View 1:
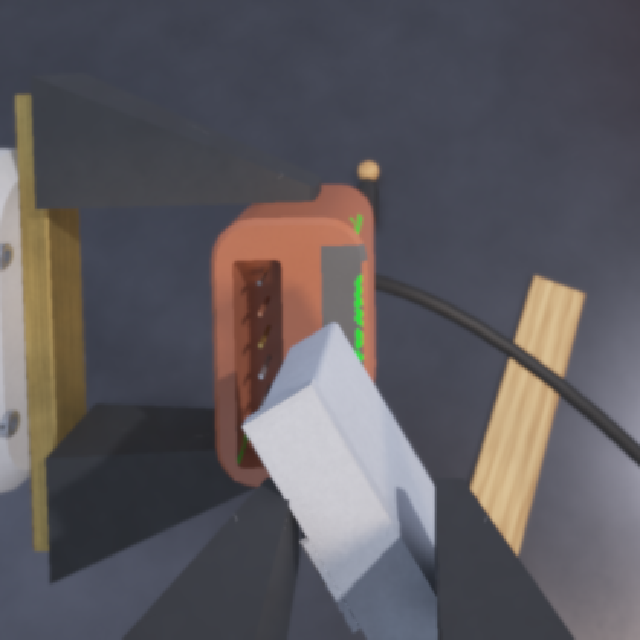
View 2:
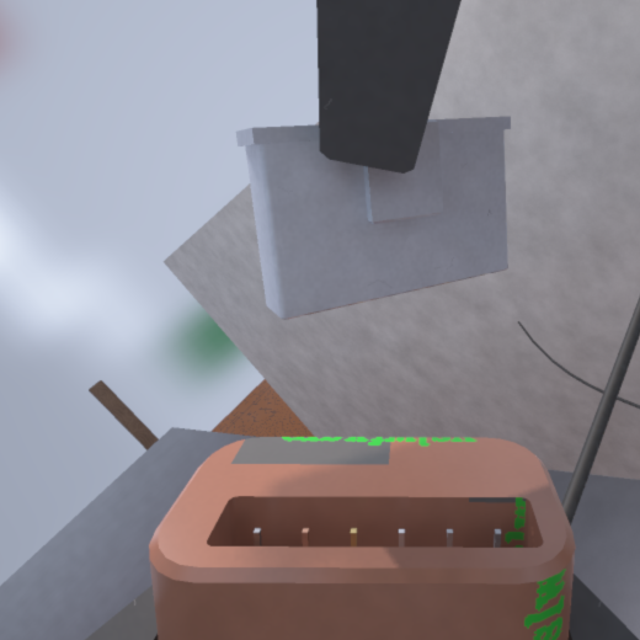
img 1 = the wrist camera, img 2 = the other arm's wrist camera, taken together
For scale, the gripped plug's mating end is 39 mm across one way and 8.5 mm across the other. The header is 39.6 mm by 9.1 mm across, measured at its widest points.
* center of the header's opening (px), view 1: x=259, y=365
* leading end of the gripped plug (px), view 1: x=378, y=447
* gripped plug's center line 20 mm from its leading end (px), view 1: x=371, y=534
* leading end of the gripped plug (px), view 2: x=396, y=286
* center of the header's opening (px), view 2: x=377, y=520
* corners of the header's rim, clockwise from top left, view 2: x=230, y=496, x=529, y=497, x=545, y=547, x=203, y=546
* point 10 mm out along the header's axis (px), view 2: x=376, y=447
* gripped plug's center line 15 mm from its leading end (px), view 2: x=389, y=191
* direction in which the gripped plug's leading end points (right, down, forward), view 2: [0.07, 0.97, 0.22]
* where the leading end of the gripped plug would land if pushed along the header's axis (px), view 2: x=396, y=426
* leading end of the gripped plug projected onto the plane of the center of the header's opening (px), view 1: x=381, y=371
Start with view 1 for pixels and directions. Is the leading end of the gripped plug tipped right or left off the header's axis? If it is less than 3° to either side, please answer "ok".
ok
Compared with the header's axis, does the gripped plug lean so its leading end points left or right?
right
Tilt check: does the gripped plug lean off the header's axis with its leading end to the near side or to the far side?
far side
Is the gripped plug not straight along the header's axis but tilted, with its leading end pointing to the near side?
no
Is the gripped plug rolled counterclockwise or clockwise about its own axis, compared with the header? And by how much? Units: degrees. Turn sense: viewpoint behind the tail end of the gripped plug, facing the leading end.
counterclockwise, 30°
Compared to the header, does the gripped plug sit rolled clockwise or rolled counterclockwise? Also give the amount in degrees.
counterclockwise, 30°
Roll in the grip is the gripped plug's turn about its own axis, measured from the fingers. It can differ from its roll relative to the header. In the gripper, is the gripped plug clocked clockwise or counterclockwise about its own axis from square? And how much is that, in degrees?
counterclockwise, 31°
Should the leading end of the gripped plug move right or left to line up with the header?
left
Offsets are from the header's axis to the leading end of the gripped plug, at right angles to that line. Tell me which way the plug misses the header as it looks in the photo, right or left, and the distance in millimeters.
Right, 22 millimeters
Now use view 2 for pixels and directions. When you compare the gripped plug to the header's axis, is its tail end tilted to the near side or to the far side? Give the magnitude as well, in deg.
near side, 1°
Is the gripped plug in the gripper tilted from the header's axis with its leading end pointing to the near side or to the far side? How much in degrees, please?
far side, 1°
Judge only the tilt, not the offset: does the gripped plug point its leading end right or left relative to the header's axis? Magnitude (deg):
right, 4°
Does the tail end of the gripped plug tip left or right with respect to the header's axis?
left
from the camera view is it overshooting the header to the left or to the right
to the right
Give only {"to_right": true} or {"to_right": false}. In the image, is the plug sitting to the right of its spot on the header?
{"to_right": true}
